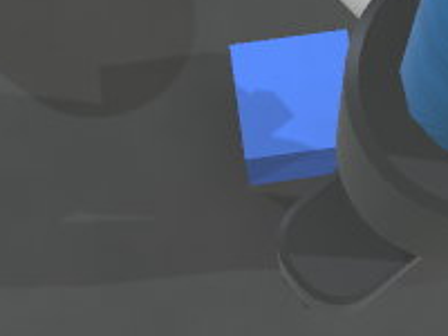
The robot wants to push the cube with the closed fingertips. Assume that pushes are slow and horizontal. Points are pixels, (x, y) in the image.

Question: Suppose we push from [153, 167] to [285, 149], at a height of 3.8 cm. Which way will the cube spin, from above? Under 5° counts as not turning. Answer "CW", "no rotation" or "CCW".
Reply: CCW
